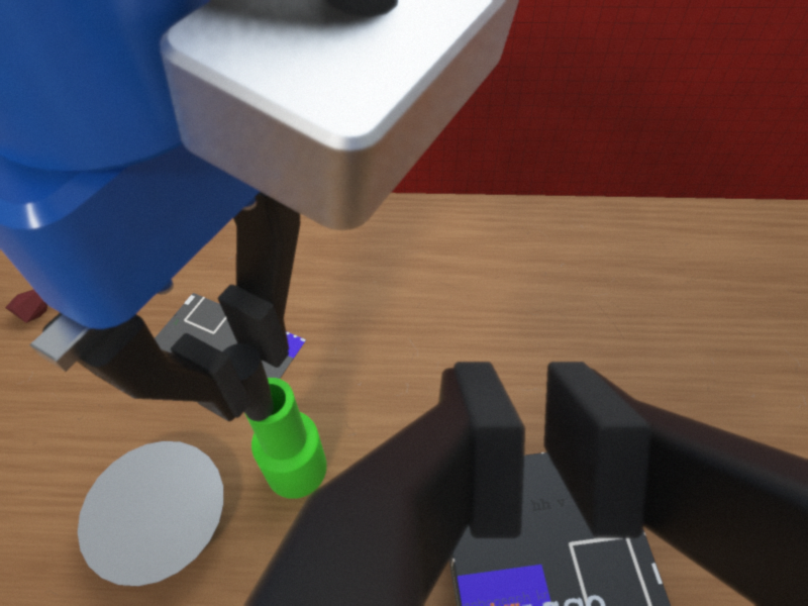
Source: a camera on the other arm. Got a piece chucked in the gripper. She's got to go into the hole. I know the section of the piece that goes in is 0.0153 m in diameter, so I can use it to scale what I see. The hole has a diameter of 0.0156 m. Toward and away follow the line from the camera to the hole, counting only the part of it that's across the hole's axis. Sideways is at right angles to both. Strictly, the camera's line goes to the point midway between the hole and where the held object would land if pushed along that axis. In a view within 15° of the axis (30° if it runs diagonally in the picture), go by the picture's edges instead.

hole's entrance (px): (267, 399)
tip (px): (259, 408)
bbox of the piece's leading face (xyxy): [245, 396, 273, 421]
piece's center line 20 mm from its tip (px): (249, 386)
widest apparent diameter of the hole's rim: 37 px
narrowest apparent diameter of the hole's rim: 31 px
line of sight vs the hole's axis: 30 deg
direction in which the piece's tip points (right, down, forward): [0.02, 0.60, 0.80]
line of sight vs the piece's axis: 29 deg
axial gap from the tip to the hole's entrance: 1.4 mm
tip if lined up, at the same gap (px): (267, 398)
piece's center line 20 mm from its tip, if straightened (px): (249, 386)
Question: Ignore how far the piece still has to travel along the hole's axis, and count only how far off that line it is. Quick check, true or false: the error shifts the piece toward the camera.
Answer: True
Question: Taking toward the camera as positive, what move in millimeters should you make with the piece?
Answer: -3.0 mm
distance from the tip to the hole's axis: 5.5 mm
